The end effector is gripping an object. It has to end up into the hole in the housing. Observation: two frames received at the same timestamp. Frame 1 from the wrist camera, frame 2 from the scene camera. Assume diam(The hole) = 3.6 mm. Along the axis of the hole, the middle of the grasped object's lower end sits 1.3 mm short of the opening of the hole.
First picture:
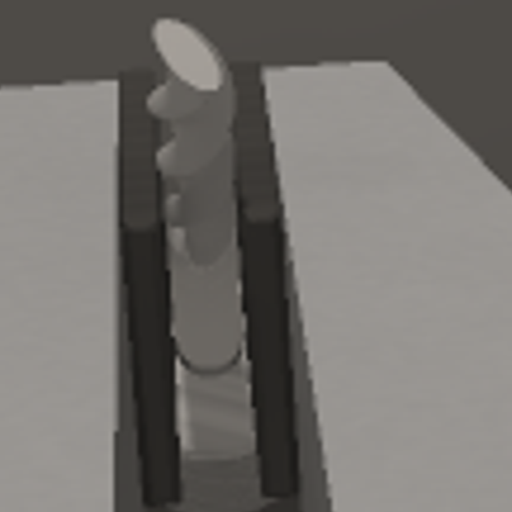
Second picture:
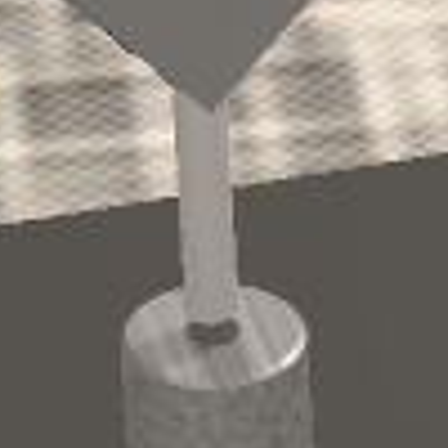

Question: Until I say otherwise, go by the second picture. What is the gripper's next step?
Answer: It's lined up and straight, so guide it straight in.
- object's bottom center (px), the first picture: [208, 336]
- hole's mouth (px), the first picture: [209, 342]
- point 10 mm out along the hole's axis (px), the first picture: [205, 299]
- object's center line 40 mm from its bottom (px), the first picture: [192, 122]
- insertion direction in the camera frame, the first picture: [0.04, 0.36, 0.93]
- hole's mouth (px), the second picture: [212, 331]
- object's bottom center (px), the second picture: [212, 313]
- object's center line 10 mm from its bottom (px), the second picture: [204, 179]
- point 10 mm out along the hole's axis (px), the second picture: [204, 197]
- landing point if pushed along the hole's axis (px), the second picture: [213, 331]
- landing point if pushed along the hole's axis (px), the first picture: [209, 342]
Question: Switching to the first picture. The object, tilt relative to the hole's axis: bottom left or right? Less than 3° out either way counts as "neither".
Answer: neither
